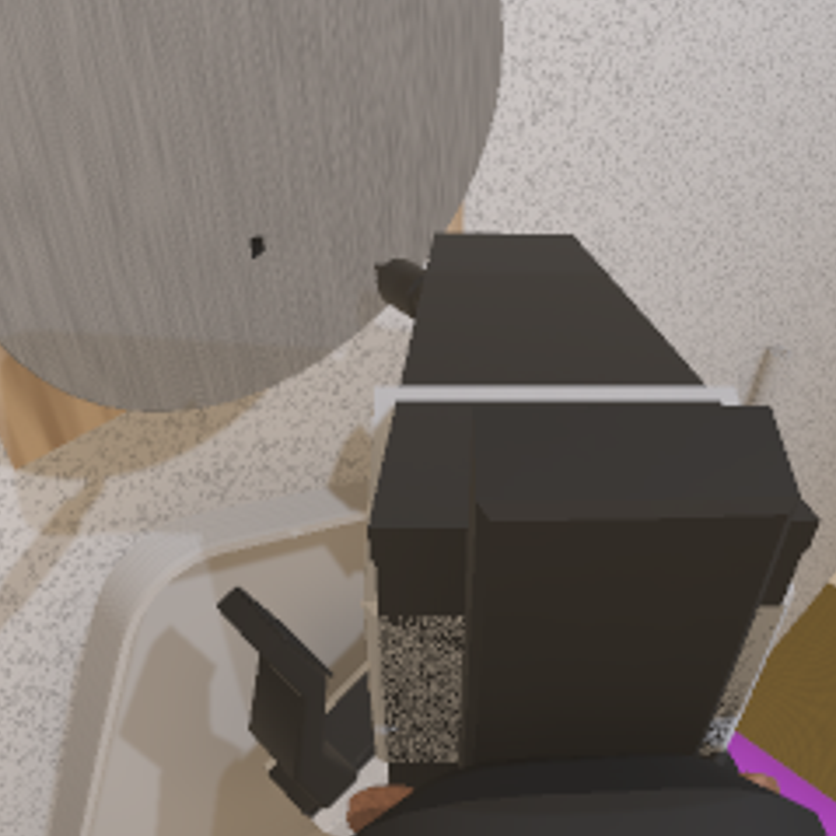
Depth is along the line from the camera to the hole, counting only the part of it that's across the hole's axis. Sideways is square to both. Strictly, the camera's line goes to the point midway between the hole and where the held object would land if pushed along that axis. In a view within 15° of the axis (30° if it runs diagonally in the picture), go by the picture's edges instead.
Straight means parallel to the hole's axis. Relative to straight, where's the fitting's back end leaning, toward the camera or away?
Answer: It's leaning toward the camera.
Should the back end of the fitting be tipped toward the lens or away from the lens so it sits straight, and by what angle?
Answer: Away from the lens, 30°
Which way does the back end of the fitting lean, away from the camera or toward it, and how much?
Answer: Toward the camera, 30 degrees.
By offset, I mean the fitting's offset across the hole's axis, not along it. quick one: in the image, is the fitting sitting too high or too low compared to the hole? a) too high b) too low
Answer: a
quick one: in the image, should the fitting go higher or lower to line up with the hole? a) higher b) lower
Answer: b
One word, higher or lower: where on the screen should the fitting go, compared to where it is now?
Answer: lower
